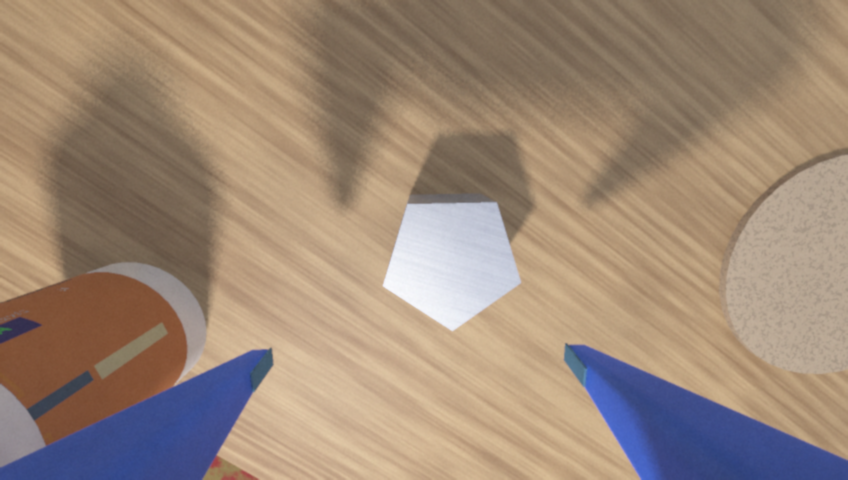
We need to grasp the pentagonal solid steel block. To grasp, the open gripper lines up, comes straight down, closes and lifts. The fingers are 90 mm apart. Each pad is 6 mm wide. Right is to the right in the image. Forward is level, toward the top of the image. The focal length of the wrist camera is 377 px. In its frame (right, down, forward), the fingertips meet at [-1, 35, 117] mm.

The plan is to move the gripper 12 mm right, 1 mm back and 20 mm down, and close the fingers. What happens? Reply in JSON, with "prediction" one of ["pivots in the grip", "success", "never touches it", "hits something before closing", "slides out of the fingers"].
{"prediction": "never touches it"}
